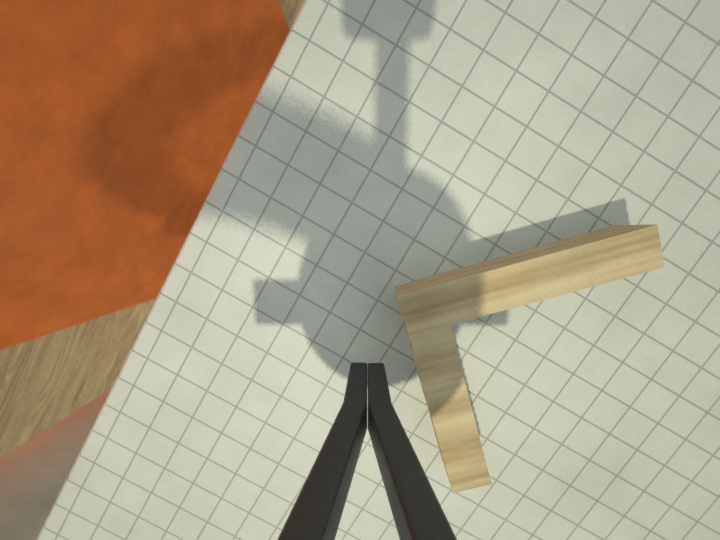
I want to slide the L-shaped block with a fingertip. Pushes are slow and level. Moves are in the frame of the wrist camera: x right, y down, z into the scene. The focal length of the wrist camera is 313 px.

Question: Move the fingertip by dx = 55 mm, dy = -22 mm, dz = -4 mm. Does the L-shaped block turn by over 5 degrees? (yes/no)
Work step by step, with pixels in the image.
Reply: The push goes from (367, 376) to (482, 333).
In the image, it goes mostly right.
The center of mass is at (485, 330).
The push's line passes through the center of mass.
Pushing right, through the center of mass, slides it with almost no turn.
Answer: no

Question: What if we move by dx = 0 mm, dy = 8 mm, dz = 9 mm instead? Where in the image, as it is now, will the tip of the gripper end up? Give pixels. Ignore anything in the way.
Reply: (366, 386)

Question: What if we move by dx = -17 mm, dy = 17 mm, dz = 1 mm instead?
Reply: (333, 410)

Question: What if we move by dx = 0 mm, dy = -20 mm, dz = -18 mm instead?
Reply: (368, 343)
